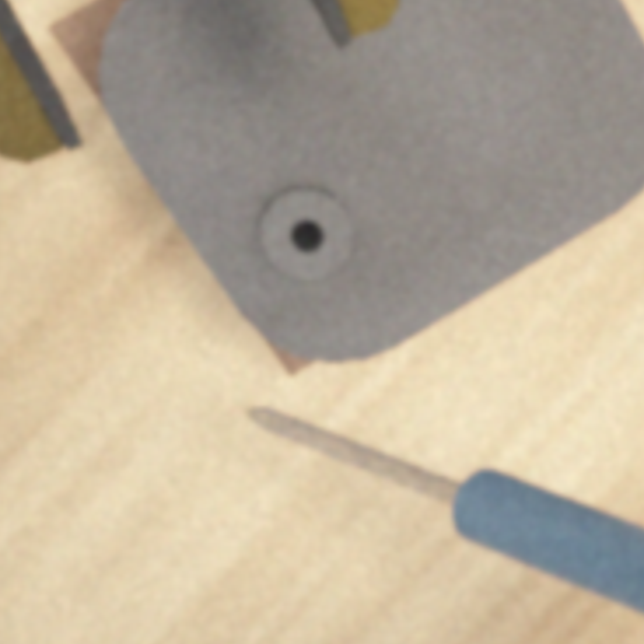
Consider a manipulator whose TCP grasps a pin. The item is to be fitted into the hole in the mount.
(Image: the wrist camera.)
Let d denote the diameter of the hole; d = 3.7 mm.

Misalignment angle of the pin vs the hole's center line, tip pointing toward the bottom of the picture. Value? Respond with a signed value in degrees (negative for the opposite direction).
-7

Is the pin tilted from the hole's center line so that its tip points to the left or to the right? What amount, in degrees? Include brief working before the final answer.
Tip at (243, 409)
50 mm back along its center line: (562, 537)
If it were straight, that would be at (252, 523)
The difference has a component of 314.0 px to the right
At about 11.47 px/mm, that's 314.0 / 11.47 = 27.4 mm
Its tail end leans asin(27.4 / 50) = 33° that way, so its tip points to the left
So: 33 degrees left

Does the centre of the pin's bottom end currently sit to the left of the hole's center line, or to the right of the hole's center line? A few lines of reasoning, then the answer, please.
Tip at (243, 409), hole at (307, 236)
Gap along the axis ≈ 9.0 mm
Pushed straight in, it lands at (242, 393)
Its miss has a component of 80.4 px to the left
Scale that way ≈ 9.41 px/mm
Offset = 80.4 / 9.41 = 8.5 mm
So: Left

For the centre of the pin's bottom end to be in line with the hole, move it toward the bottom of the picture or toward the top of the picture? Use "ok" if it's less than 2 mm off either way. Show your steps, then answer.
Tip at (243, 409), hole at (307, 236)
Gap along the axis ≈ 9.0 mm
Pushed straight in, it lands at (242, 393)
Its miss has a component of 153.9 px toward the bottom of the picture
Scale that way ≈ 9.07 px/mm
Offset = 153.9 / 9.07 = 17.0 mm
So: Up
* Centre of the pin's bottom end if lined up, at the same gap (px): (311, 246)
